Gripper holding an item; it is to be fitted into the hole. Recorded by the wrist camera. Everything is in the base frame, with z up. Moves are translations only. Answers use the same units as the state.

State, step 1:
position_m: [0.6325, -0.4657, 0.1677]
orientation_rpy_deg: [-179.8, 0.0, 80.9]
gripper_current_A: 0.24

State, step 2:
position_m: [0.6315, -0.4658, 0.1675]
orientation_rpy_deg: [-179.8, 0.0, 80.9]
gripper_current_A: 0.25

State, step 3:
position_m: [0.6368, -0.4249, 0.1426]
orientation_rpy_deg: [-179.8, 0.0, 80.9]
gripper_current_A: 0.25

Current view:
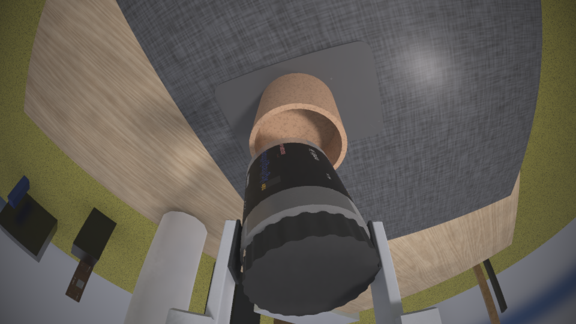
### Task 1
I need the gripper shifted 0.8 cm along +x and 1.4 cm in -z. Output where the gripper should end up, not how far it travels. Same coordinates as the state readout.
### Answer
[0.6448, -0.4249, 0.1286]
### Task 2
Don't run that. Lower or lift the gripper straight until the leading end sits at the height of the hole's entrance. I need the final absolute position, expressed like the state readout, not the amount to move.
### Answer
[0.6368, -0.4249, 0.1203]
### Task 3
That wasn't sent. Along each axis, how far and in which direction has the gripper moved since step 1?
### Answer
[0.0043, 0.0408, -0.0251]
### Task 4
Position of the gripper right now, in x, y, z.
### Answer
[0.6368, -0.4249, 0.1426]
